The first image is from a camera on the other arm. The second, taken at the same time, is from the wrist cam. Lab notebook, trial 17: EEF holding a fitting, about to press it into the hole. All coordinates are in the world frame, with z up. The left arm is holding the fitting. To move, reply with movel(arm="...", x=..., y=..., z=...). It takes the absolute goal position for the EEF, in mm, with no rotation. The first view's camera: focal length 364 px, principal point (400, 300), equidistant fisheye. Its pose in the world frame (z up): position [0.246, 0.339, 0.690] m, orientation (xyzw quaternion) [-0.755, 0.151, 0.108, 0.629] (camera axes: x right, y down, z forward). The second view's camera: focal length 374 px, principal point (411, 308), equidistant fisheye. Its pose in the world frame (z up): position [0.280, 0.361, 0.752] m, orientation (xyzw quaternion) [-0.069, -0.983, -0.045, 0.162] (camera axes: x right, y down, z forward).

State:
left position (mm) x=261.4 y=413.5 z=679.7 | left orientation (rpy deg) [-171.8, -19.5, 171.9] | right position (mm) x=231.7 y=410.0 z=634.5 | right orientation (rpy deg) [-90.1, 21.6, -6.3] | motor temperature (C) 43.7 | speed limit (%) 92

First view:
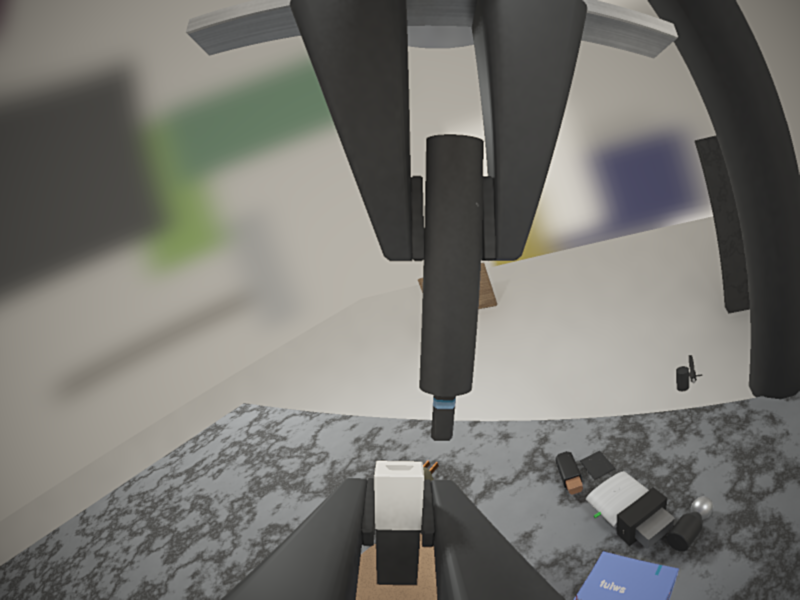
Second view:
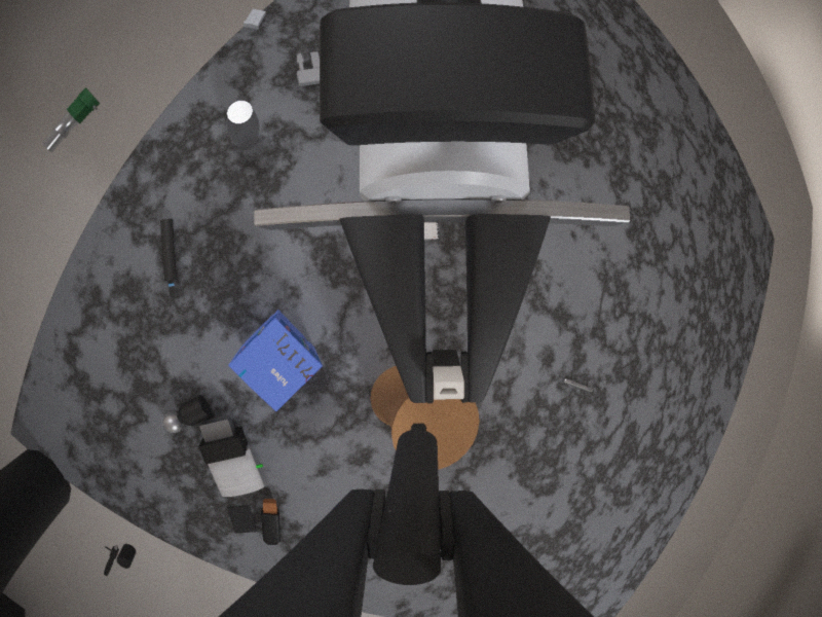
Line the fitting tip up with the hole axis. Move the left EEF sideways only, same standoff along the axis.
movel(arm="left", x=251.5, y=402.5, z=684.8)
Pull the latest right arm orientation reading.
[-90.1, 21.6, -6.3]
